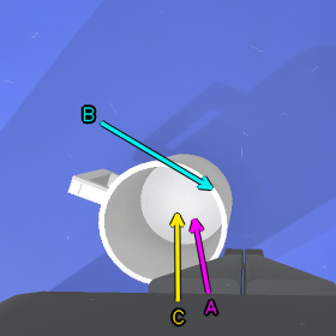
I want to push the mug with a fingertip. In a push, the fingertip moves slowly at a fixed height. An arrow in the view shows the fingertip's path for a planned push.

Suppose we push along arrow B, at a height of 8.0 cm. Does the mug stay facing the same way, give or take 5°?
No
